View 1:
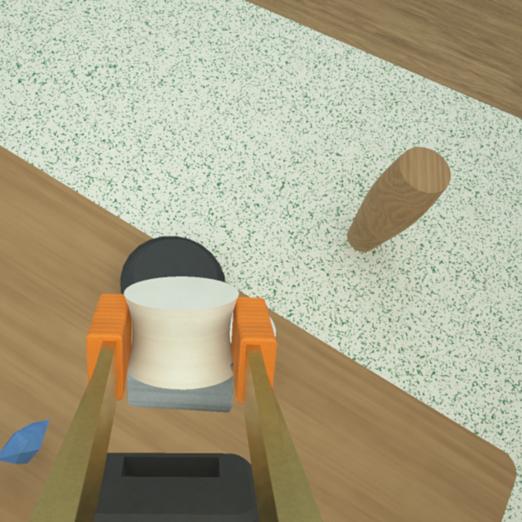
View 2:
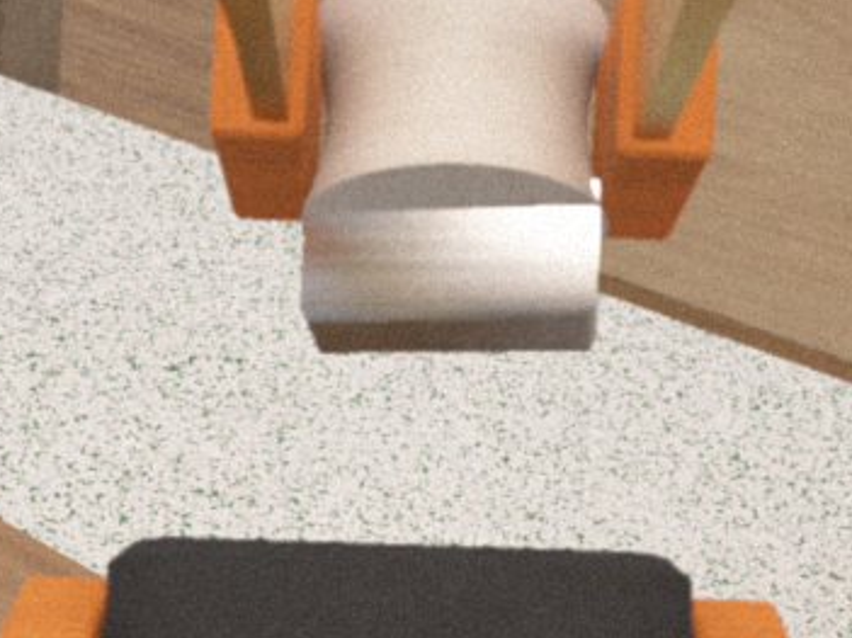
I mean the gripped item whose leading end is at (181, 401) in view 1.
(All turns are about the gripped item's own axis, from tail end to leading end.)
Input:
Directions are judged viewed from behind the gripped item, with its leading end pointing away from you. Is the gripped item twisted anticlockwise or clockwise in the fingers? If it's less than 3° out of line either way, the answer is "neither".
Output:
Clockwise
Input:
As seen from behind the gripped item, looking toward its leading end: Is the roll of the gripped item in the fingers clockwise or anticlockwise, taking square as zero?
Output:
Clockwise
